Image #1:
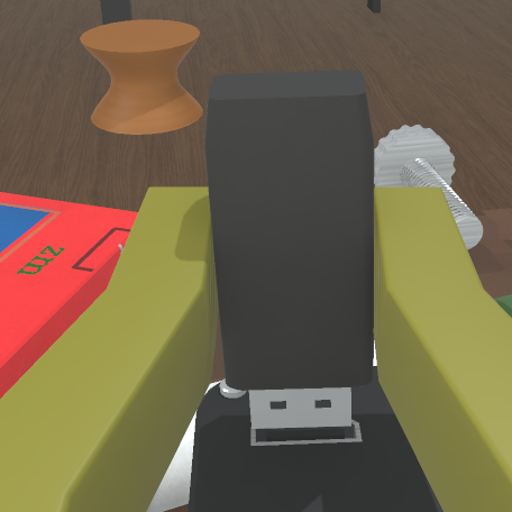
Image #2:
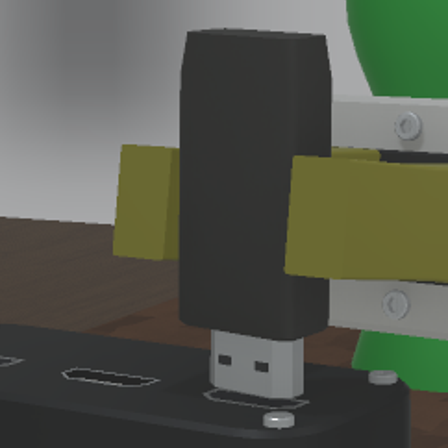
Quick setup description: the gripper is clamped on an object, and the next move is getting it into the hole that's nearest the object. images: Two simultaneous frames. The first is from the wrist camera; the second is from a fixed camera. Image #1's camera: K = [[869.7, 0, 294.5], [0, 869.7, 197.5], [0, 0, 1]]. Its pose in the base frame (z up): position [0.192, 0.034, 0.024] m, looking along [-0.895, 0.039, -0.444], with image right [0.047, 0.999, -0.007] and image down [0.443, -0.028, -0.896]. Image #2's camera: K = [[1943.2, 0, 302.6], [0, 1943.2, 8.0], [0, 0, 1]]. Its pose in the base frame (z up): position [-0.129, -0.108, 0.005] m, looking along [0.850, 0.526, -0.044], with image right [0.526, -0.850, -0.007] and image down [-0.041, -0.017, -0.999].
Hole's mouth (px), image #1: (305, 429)
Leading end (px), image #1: (301, 418)
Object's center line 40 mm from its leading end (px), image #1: (290, 160)
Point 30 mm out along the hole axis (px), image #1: (304, 245)
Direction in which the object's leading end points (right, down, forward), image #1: [0.04, 0.90, 0.43]
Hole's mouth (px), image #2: (252, 399)
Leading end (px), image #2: (252, 390)
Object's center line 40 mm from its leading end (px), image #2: (255, 104)
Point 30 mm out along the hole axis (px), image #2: (250, 185)
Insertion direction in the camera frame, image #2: [0.01, 1.00, 0.04]
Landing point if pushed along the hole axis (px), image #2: (252, 400)
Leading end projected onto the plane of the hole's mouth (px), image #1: (301, 426)
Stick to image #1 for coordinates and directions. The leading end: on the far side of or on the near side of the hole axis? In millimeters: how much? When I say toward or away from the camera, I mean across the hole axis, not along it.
Far side, 1 mm
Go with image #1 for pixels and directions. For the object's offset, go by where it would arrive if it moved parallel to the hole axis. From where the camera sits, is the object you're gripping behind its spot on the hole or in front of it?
Behind
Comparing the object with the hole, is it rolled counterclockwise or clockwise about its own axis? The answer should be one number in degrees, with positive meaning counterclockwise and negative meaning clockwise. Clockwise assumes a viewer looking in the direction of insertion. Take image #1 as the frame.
-2.7
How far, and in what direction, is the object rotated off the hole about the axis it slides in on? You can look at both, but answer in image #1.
2.7 degrees clockwise
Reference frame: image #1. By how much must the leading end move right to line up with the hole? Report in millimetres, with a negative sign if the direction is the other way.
1
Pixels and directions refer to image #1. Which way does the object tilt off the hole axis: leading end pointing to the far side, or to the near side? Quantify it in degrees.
Near side, 0.6°
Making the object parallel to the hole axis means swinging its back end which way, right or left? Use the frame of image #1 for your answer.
Right
